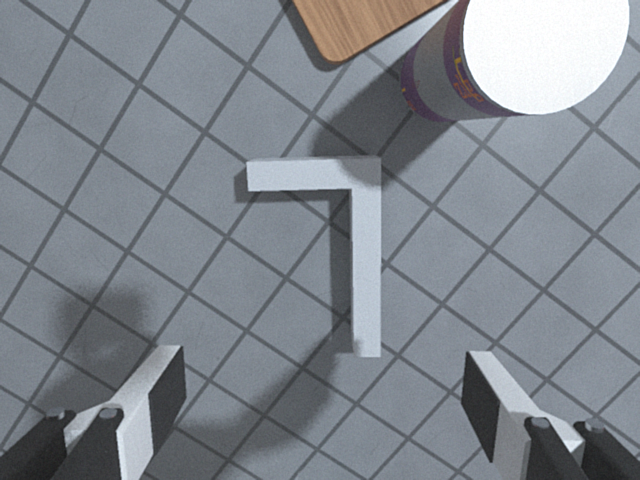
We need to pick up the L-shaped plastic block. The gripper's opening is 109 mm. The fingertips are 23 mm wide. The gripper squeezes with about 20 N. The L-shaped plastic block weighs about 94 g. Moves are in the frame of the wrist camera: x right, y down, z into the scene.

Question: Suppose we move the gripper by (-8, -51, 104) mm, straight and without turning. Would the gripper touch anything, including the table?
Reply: No

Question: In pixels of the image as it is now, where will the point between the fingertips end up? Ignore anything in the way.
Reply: (309, 242)
